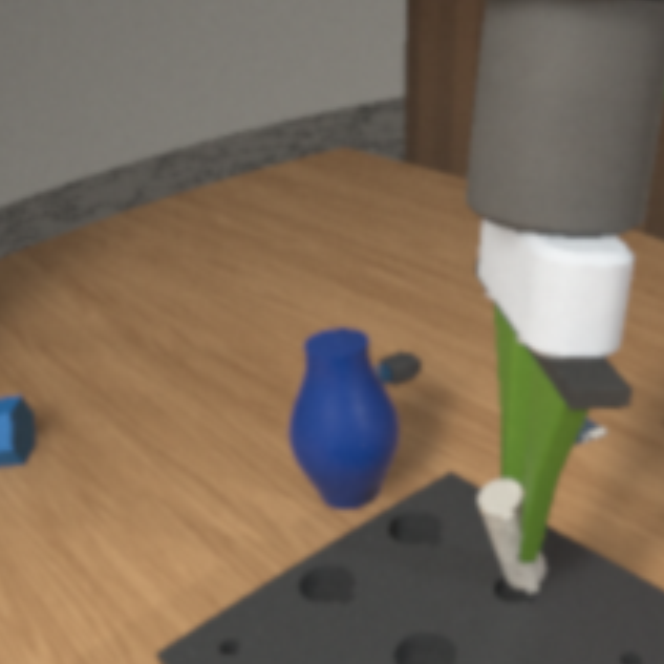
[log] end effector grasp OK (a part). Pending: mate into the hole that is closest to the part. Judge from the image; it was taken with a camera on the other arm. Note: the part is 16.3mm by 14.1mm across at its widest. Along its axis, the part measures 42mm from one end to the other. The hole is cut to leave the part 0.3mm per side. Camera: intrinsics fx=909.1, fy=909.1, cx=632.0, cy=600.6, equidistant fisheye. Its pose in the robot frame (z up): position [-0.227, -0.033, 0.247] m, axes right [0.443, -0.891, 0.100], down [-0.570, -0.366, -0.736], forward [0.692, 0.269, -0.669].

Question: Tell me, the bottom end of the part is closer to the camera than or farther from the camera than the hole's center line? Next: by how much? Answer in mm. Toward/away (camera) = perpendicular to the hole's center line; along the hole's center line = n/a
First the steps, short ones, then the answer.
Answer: Tip at (525,572), hole at (514,588)
Gap along the axis ≈ 3.9 mm
Pushed straight in, it lands at (525,580)
Its miss has a component of 8.5 px farther from the camera
Scale that way ≈ 1.9 px/mm
Offset = 8.5 / 1.9 = 4.5 mm
Final answer: 4.5 mm farther
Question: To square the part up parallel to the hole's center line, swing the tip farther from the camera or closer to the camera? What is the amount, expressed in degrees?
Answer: 14 degrees closer
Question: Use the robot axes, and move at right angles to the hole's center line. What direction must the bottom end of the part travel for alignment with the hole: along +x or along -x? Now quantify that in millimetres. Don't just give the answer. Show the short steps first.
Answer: Move right ≈ -3.9 mm, along [0.51, -0.86, 0.00]
Move farther from the camera ≈ -4.5 mm, along [0.86, 0.51, 0.00]
x: -3.9 × 0.51 + -4.5 × 0.86 = -5.9 mm
Final answer: 5.9 mm -x
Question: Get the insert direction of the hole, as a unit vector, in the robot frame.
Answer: [0.00, 0.00, -1.00]
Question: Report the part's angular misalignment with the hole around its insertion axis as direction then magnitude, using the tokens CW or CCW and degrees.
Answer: CW 32
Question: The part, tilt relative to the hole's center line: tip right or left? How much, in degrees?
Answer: 12 degrees right
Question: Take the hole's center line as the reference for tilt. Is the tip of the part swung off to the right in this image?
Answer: Yes.
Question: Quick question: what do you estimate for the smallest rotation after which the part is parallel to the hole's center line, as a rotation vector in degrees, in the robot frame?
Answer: [3, 18, 0]
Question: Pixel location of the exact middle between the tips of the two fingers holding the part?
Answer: (518,544)
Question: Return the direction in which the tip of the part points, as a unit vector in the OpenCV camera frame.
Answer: [0.10, 0.54, 0.84]
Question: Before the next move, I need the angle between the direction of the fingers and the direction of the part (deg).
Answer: 24
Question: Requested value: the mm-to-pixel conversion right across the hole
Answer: 2.9
